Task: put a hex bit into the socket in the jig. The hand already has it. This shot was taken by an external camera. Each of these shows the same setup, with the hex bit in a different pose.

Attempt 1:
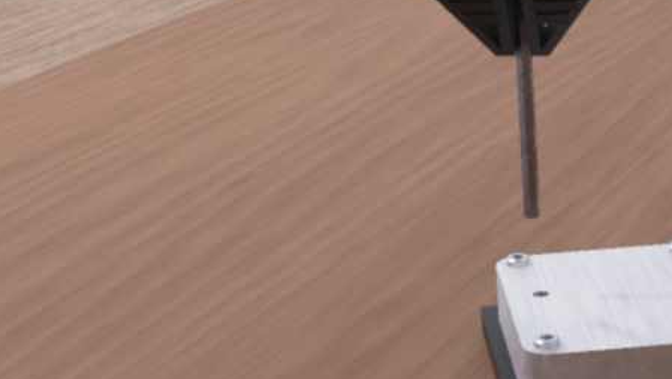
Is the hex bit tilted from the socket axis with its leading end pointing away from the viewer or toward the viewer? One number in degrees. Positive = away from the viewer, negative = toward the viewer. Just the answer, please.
-1.0

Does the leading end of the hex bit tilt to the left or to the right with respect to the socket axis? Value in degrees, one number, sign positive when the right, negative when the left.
0.4

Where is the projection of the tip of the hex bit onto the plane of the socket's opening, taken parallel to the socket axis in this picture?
(536, 298)

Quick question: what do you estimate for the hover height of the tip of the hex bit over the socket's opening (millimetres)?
20.2

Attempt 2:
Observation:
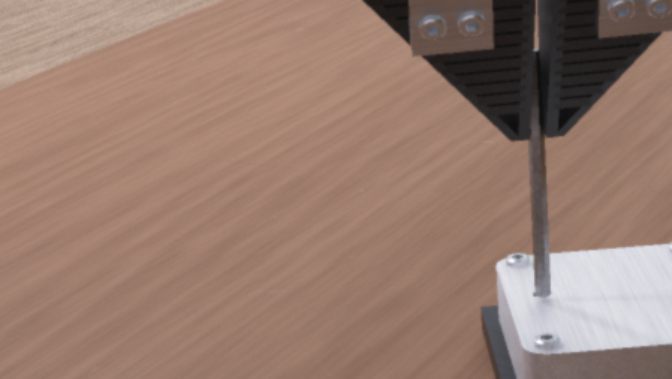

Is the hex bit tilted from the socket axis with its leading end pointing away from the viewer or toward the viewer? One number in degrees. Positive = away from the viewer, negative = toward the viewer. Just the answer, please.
0.0

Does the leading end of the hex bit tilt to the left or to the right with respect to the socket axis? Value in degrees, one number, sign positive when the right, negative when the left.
0.0

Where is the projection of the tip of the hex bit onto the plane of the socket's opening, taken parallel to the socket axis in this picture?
(543, 299)

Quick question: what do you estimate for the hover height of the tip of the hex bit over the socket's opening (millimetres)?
1.2

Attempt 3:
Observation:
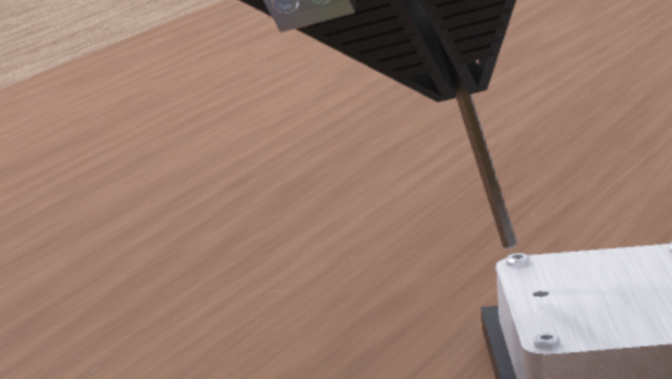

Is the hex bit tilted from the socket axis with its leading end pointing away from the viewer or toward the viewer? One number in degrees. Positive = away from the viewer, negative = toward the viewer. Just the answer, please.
2.1

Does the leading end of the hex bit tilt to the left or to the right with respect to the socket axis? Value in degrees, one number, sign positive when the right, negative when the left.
13.7

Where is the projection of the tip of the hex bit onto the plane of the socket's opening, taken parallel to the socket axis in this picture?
(512, 292)

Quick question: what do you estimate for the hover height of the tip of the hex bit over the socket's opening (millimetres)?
11.9

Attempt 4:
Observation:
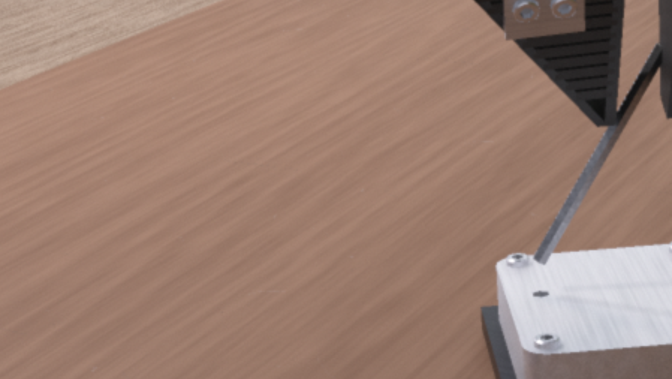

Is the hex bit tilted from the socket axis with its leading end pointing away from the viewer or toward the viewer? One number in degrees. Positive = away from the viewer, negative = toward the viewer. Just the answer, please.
-4.3

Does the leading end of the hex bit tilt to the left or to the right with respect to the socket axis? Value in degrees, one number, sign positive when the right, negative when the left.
-31.6

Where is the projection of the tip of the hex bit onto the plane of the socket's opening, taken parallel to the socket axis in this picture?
(540, 289)

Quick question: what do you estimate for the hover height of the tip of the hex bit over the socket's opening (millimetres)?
7.2

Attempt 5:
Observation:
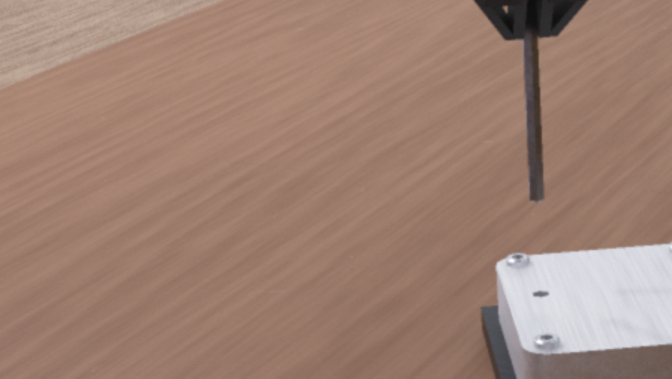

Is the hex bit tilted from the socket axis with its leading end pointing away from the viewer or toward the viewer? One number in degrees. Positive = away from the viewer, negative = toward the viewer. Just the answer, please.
0.2

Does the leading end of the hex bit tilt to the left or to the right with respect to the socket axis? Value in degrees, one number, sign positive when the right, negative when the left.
-0.2

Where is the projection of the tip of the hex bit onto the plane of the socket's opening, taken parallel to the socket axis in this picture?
(540, 293)

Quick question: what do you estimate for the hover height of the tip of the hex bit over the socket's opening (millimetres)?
23.4

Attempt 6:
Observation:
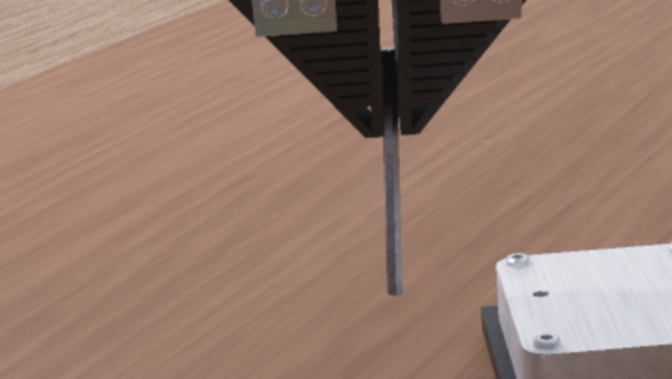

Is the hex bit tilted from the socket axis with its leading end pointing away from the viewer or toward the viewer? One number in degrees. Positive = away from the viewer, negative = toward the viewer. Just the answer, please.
-0.7

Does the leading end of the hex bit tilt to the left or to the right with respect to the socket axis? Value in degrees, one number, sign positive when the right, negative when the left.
-2.3

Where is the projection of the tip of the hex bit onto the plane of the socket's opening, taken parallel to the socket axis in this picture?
(395, 303)

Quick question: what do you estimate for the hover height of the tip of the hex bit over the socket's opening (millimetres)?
2.5

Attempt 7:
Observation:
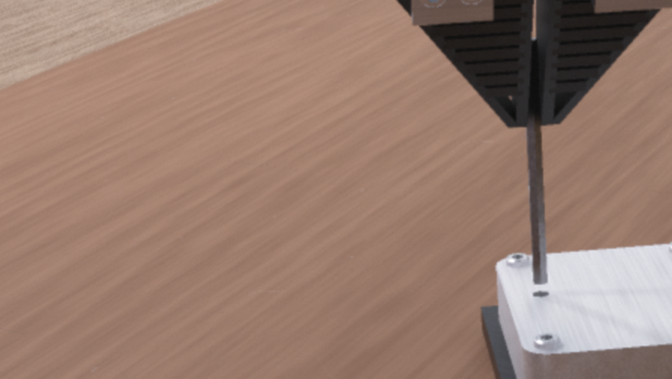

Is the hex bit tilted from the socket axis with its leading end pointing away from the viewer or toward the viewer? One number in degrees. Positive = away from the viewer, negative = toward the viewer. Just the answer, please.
0.0

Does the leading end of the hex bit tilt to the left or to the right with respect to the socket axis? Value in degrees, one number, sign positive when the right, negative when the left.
0.0

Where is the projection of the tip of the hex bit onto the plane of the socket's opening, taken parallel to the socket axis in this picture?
(540, 294)

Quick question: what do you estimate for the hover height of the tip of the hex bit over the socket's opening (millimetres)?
2.9

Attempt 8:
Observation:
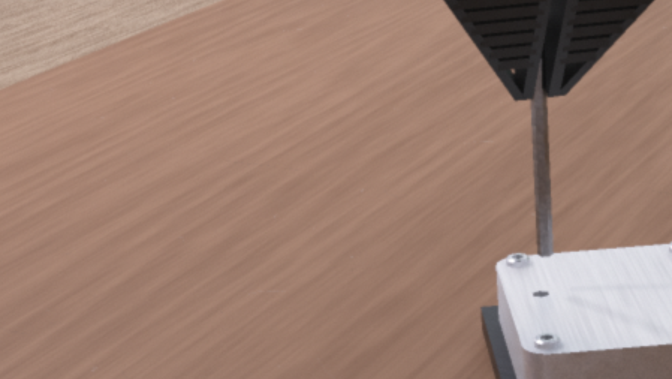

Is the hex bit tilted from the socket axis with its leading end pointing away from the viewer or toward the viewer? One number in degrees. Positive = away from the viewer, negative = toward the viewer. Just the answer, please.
0.0

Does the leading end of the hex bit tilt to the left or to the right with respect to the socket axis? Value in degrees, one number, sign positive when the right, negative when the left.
0.0

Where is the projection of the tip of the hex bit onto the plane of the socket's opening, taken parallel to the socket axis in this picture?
(546, 289)

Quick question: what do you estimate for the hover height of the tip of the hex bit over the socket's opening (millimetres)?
8.6
